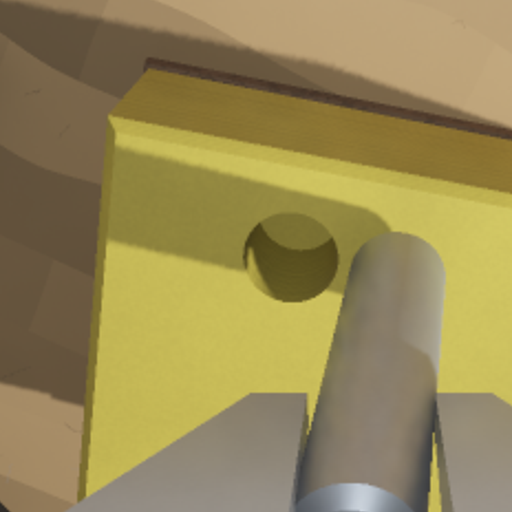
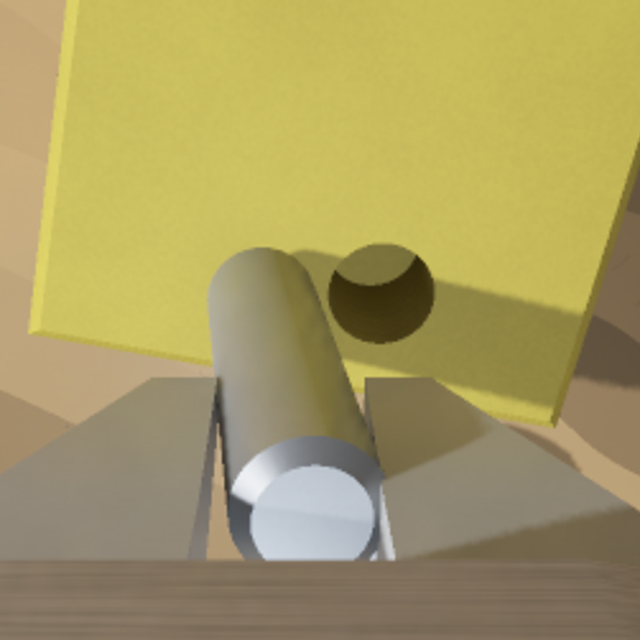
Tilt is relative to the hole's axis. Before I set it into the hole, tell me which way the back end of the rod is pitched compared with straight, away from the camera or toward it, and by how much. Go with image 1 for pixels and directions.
Away from the camera by 4°
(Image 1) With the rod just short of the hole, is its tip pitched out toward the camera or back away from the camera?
Out toward the camera
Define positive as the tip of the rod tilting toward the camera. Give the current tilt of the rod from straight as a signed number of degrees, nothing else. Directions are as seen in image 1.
4
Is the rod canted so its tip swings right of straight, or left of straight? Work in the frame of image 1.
Right
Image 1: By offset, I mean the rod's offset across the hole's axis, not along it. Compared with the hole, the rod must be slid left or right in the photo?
Left
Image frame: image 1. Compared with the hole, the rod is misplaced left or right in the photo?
Right
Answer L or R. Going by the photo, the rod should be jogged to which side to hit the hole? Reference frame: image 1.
L
